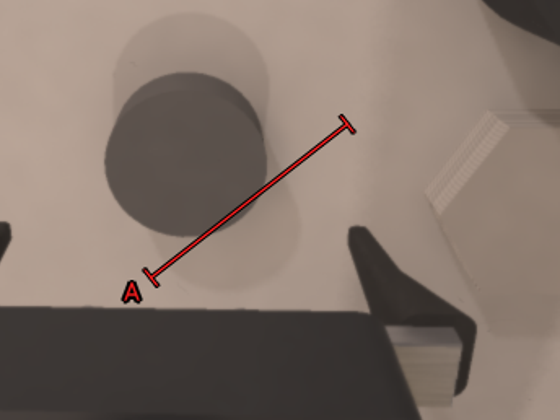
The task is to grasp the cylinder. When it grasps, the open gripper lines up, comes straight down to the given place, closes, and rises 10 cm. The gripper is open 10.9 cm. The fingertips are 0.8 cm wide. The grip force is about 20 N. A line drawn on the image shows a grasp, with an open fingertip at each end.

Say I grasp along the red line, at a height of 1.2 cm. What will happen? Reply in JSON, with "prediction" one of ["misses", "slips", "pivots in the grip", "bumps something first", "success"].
{"prediction": "slips"}
